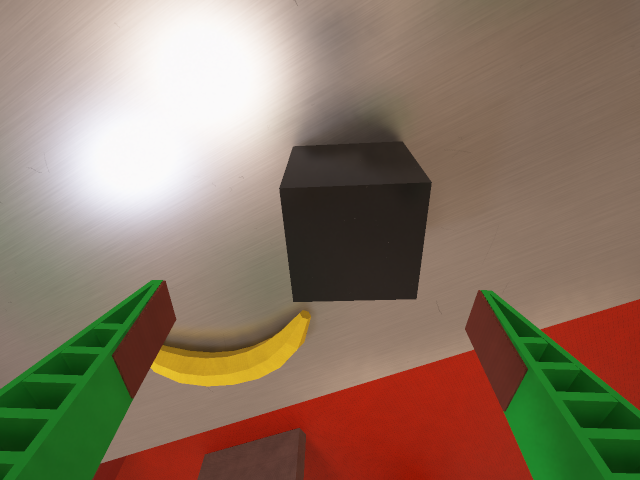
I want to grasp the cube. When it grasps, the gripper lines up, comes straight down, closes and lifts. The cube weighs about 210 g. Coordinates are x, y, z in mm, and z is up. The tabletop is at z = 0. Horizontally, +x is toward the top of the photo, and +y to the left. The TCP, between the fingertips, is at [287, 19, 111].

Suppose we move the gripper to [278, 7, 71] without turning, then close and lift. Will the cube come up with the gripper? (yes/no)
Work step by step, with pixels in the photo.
Open fingertips: [243, 252] and [461, 259]
Their height above the table: 71 mm
Way in: clear.
Between the pads: nothing. They close 9 mm short of it.
Answer: no
